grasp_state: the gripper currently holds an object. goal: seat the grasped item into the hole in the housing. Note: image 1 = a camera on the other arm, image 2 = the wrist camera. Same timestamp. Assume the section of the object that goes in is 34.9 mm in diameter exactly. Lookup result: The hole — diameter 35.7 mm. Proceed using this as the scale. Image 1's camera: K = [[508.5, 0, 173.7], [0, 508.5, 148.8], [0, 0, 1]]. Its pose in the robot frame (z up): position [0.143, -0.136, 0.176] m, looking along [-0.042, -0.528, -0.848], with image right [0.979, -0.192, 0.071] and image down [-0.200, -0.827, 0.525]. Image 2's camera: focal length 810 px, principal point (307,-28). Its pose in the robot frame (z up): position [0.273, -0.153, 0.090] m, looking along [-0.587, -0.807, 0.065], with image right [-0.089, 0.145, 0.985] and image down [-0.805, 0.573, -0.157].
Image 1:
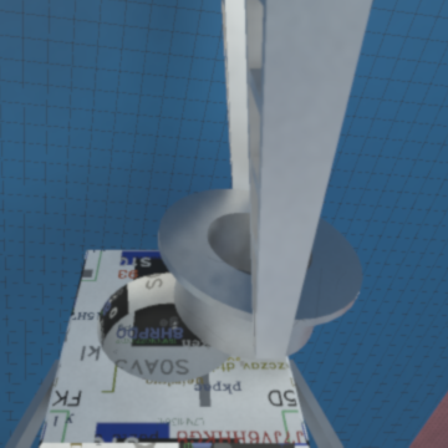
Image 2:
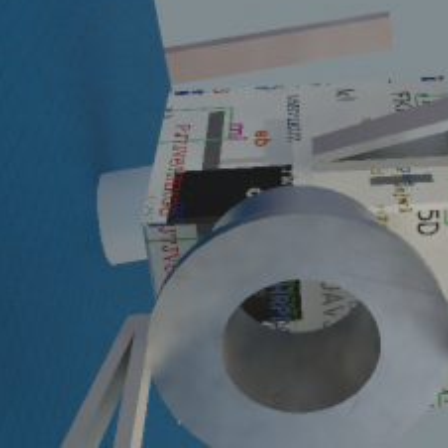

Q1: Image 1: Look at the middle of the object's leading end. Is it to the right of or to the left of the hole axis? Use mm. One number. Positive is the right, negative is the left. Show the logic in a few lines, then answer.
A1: Leading end at (242,302), hole at (169,320)
Gap along the axis ≈ 4.4 mm
Pushed straight in, it lands at (241,315)
Its miss has a component of 72.5 px to the right
Scale that way ≈ 4.01 px/mm
Offset = 72.5 / 4.01 = 18.1 mm
=> 18.1
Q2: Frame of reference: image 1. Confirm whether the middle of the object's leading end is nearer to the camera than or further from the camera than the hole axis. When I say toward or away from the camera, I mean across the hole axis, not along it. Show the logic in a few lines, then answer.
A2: Image 1: leading end at (242,302), hole at (169,320)
Image 2: leading end at (298,273), hole at (312,327)
Let g be the gap along the axis, d the offset away from image 1's camera, and s the offset to the right in image 1
s ≈ 18.1 mm
In image 1 it looks 4.3 mm out along the axis: 0.7 g + 0.71 d - 0.07 s = 4.3
In image 2 it looks -2.0 mm across the axis (right is positive): -1.0 d + 0.08 s = -2.0
Solving: g = 4.5 mm, d = 3.4 mm
=> further
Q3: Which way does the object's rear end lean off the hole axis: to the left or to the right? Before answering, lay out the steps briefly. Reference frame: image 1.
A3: Leading end at (242,302)
10 mm back along its center line: (251,270)
If it were straight, that would be at (245,270)
The difference has a component of 6.3 px to the right
At about 4.22 px/mm, that's 6.3 / 4.22 = 1.5 mm
Its rear end leans asin(1.5 / 10) = 9° that way, so its leading end points to the left
=> right
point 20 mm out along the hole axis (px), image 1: (168,256)
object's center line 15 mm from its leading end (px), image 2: (300,333)
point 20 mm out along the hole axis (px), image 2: (317,424)
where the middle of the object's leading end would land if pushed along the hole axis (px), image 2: (298,254)
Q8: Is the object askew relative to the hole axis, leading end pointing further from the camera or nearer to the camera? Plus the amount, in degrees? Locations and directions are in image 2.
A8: further, 9°
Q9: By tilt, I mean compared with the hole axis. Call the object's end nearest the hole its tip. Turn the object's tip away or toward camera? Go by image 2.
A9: toward
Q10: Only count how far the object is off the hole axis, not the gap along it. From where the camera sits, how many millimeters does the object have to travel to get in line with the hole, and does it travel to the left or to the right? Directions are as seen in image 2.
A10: 2.1 mm, to the right
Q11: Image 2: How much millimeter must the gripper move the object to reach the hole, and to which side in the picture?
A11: 2.1 mm to the right
